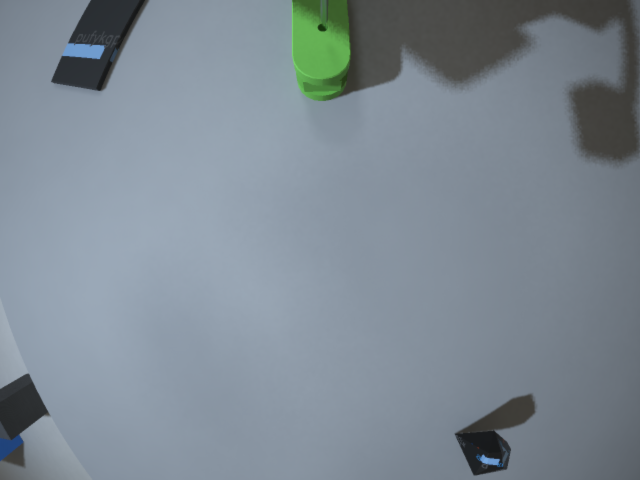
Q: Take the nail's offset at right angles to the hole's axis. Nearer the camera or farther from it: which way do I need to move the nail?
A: Farther from it.
